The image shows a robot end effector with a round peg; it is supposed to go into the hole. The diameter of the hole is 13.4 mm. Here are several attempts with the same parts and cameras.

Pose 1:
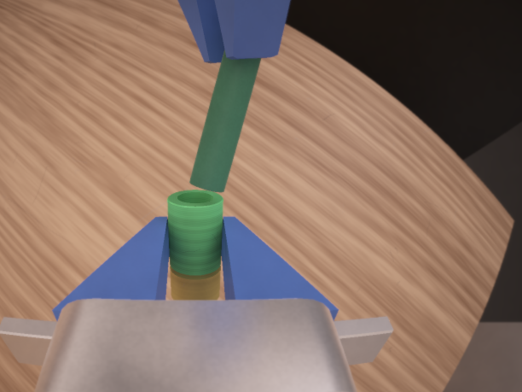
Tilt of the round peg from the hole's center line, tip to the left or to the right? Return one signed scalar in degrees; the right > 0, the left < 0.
-14
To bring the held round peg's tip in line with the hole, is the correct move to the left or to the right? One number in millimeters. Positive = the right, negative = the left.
-4.1
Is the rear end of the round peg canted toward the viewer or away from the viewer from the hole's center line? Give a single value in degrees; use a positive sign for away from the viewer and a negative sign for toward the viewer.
5
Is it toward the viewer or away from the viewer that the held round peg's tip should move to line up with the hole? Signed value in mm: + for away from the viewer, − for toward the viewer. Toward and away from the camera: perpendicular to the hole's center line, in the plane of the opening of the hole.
4.3
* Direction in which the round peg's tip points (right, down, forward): [-0.25, 0.90, 0.35]

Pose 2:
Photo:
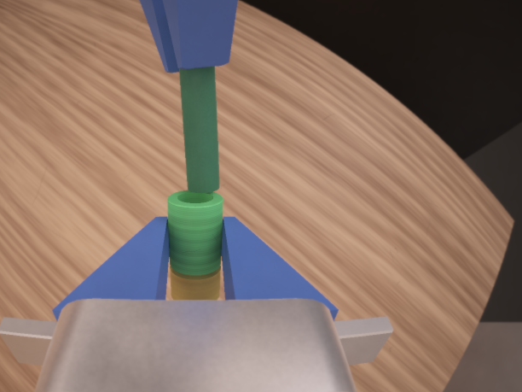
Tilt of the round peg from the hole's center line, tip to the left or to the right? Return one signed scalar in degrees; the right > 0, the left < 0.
3
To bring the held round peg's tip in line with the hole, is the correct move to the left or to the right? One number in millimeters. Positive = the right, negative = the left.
-3.2
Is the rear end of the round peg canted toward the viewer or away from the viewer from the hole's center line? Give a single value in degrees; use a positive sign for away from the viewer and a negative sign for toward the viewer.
-4
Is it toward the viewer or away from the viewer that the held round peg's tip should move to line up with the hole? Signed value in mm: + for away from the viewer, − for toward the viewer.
-8.7
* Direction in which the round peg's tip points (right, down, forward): [0.06, 0.87, 0.49]

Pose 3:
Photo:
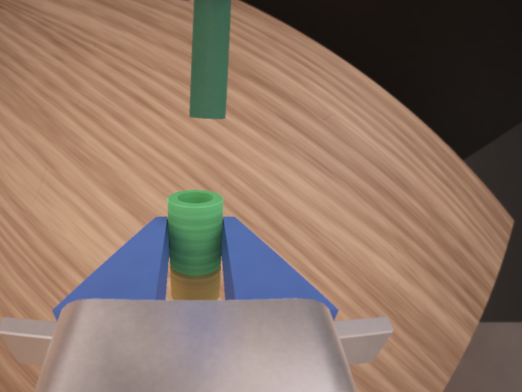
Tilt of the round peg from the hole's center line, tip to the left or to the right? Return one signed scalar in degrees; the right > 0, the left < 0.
-2
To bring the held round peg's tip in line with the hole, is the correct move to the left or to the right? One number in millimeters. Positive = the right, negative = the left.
-4.2
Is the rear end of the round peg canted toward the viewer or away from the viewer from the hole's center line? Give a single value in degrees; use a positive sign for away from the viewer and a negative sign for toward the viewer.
-1
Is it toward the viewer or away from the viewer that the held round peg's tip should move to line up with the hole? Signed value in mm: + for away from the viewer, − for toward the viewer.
-1.4
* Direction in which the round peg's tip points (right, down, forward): [-0.04, 0.90, 0.44]

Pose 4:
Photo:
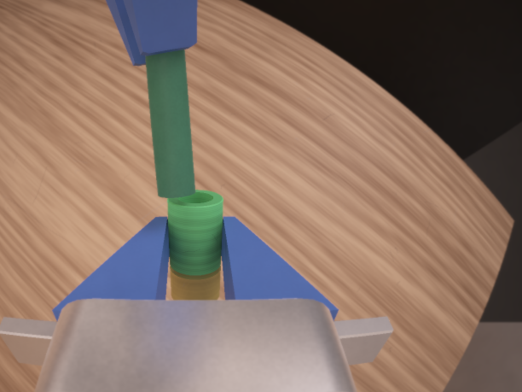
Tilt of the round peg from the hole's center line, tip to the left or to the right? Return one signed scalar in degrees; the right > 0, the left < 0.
4
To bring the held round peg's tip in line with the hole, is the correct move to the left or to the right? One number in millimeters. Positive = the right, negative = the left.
6.5
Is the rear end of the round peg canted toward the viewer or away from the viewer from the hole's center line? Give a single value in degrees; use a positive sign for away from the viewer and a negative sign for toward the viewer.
5
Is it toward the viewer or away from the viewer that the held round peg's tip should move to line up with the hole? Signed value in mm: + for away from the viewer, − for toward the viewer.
10.2
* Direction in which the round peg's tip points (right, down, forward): [0.07, 0.93, 0.36]

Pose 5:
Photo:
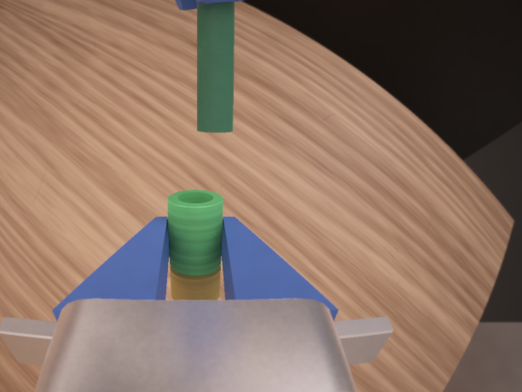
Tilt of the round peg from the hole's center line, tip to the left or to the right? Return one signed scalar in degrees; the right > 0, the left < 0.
0
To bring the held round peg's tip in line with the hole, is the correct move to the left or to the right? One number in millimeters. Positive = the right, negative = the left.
-6.8
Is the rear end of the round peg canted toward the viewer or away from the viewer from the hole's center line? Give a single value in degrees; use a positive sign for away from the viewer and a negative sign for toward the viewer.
0
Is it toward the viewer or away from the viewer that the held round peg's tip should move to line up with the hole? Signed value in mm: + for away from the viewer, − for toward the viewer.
-1.5
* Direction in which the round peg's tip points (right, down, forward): [0.00, 0.90, 0.43]

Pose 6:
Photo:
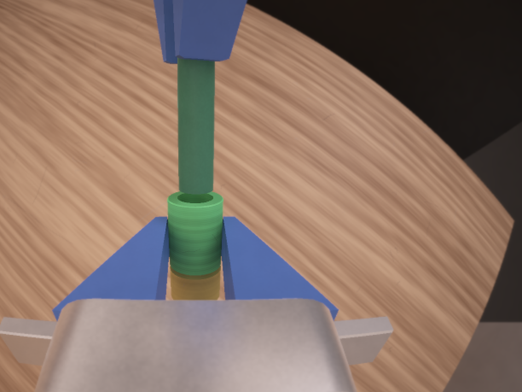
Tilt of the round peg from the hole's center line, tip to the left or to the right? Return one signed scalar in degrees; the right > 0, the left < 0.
0
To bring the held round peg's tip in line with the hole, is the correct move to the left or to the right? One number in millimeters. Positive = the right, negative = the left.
-0.3
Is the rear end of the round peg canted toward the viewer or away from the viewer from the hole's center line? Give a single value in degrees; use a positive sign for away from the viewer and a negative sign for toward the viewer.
0
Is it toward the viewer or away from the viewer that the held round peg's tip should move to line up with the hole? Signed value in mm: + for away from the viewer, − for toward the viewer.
0.0
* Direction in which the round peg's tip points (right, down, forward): [0.00, 0.90, 0.43]

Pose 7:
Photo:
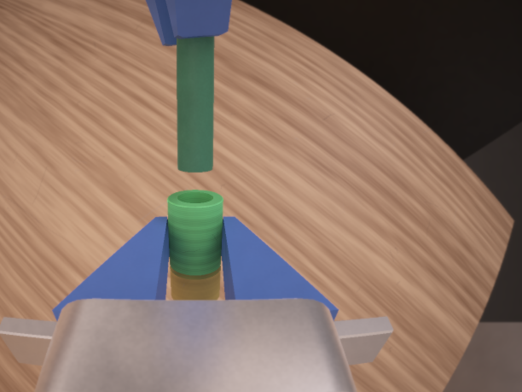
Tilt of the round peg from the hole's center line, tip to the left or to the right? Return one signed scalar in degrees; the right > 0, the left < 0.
0
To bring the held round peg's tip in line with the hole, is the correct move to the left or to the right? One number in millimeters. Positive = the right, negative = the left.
0.0
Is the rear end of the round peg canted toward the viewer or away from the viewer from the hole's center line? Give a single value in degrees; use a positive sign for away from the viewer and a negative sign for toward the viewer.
0
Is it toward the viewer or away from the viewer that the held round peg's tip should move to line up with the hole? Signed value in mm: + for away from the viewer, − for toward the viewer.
0.0
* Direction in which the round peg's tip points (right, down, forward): [0.00, 0.90, 0.43]

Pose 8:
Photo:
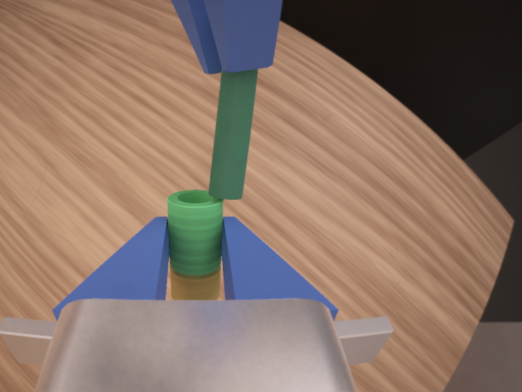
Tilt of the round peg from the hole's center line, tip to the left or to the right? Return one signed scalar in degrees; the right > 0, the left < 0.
-5
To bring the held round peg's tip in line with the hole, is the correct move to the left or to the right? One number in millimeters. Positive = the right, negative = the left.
-11.0
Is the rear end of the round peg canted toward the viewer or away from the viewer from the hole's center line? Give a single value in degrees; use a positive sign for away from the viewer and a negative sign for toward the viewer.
5
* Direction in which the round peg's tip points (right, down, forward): [-0.10, 0.93, 0.36]
